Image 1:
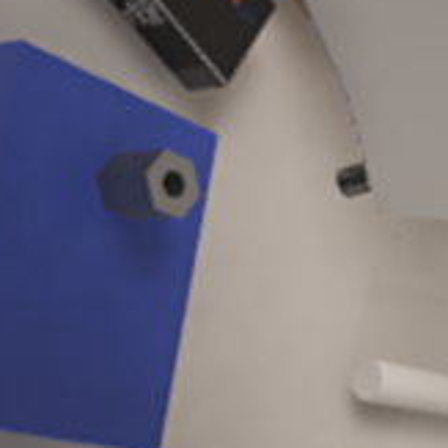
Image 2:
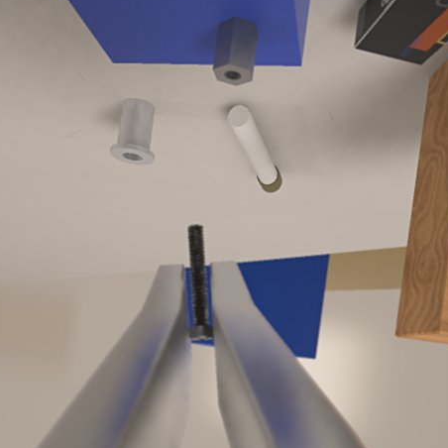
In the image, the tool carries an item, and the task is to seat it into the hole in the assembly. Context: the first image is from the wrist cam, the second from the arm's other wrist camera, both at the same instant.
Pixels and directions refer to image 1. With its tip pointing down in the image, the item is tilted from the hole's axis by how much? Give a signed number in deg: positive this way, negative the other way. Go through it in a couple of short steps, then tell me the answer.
Tip at (344, 183)
10 mm back along its center line: (408, 165)
If it were straight, that would be at (406, 180)
The difference has a component of 14.6 px up in the image
At about 8.25 px/mm, that's 14.6 / 8.25 = 1.8 mm
Its tail end leans asin(1.8 / 10) = 10° that way, so its tip points down in the image
Final answer: +10
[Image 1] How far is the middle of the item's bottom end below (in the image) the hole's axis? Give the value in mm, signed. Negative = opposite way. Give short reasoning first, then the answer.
Tip at (344, 183), hole at (173, 184)
Gap along the axis ≈ 39.0 mm
Pushed straight in, it lands at (140, 191)
Its miss has a component of 5.3 px down in the image
Scale that way ≈ 6.91 px/mm
Offset = 5.3 / 6.91 = 0.8 mm
Final answer: +0.8
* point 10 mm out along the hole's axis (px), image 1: (221, 182)
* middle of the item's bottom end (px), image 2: (195, 226)
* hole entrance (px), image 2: (232, 75)
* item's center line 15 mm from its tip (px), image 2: (199, 289)
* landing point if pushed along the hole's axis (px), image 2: (216, 62)
